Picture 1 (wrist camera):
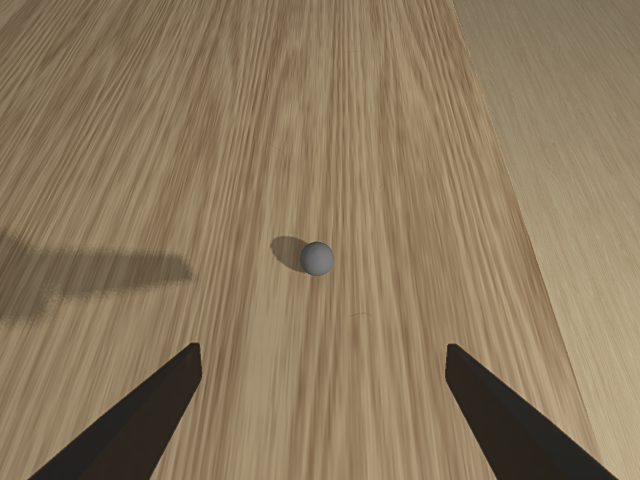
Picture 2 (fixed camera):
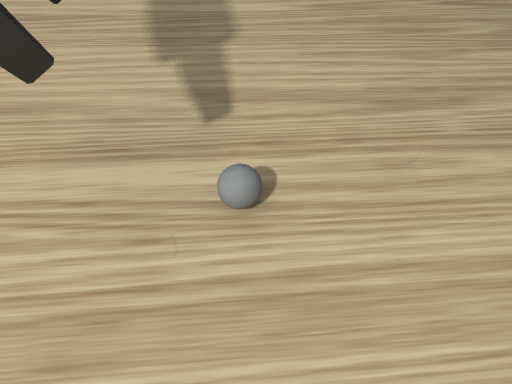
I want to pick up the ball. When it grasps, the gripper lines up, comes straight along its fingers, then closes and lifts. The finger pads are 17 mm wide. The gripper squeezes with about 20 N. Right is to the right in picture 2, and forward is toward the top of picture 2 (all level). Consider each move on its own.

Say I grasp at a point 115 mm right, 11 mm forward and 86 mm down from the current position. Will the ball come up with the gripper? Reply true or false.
false

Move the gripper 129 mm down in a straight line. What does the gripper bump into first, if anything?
The table

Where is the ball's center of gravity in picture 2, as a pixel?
(239, 186)

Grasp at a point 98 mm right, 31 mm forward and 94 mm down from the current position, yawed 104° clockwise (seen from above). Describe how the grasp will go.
The fingers miss it, and close on air.

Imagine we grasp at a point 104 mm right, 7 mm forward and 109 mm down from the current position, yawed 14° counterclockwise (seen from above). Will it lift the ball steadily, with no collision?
Yes.

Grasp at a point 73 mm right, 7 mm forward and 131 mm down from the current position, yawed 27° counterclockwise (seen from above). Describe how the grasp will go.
A finger hits the table on the way in.
